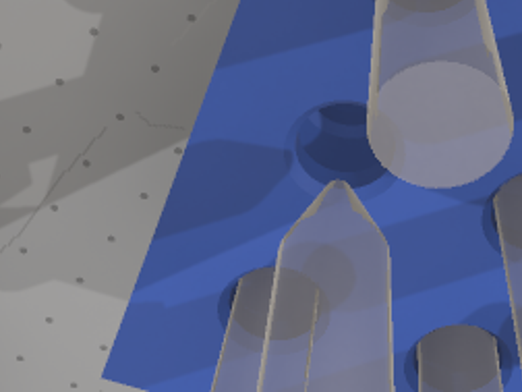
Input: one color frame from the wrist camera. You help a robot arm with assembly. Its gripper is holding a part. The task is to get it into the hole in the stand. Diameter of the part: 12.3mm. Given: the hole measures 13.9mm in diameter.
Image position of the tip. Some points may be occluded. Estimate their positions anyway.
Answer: [338, 190]
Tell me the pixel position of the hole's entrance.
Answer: [344, 153]
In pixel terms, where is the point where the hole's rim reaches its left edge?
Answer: [294, 148]
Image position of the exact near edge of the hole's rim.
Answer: [349, 109]
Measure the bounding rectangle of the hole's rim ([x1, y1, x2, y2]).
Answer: [293, 109, 395, 195]
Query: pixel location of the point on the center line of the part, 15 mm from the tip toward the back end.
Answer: [332, 285]
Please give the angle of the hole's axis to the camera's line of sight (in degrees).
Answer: 36.7°
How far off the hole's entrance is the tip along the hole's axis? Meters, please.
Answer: 0.0094 m
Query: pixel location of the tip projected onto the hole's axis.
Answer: [339, 200]
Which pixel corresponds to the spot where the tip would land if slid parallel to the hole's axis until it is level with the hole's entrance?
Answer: [343, 143]
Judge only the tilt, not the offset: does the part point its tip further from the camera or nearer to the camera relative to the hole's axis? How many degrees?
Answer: Further, 0.4°
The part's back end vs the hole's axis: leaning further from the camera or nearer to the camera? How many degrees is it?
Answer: Nearer, 0.4°
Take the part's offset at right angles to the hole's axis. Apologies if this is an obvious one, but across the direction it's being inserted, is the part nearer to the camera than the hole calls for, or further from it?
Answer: nearer
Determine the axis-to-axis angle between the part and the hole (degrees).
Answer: 2.2°
